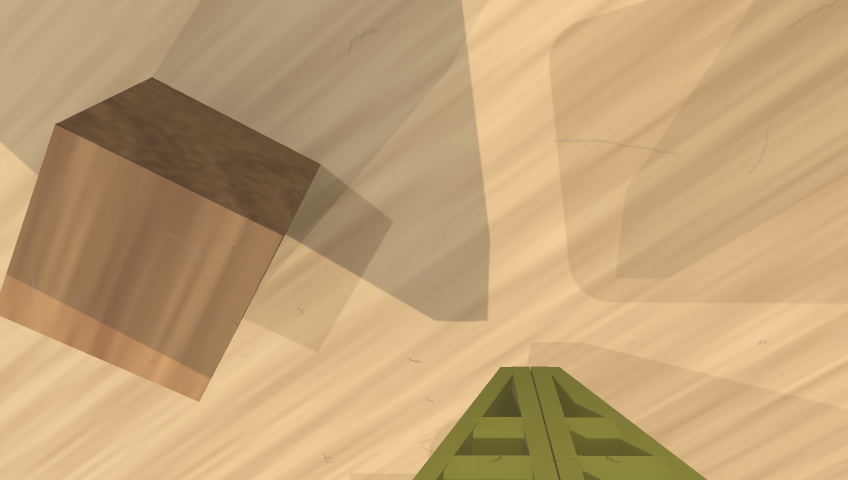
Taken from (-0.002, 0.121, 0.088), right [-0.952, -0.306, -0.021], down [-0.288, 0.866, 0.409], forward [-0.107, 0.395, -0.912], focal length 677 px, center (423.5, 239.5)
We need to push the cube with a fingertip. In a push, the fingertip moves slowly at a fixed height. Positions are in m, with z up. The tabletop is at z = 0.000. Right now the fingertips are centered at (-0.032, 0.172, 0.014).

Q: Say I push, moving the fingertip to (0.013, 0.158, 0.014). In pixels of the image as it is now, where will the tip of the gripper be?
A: (221, 214)

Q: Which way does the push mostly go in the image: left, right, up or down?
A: left

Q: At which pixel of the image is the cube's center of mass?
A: (174, 230)

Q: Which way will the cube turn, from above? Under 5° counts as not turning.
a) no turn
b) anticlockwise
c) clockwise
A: b

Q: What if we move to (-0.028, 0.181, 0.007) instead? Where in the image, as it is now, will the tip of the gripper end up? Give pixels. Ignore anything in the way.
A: (478, 417)

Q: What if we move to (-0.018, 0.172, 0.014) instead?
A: (433, 382)
